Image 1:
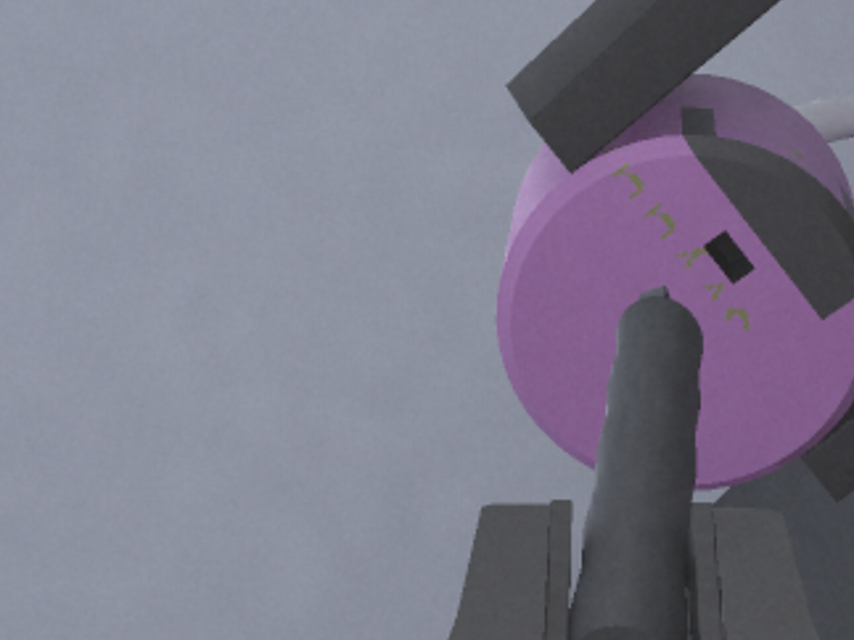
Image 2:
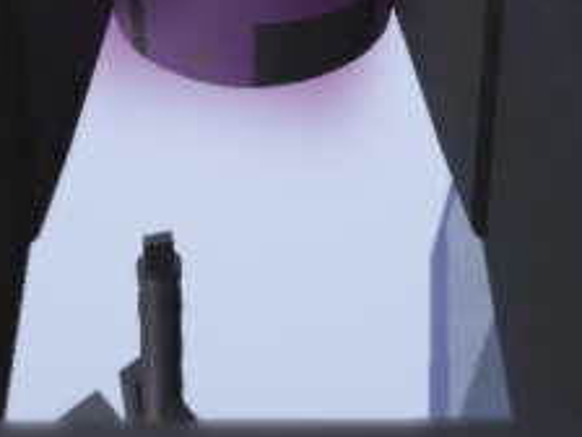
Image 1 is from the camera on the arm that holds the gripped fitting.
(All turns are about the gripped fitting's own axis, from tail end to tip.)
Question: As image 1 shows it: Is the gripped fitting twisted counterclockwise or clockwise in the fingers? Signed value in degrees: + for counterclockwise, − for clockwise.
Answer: 23.0
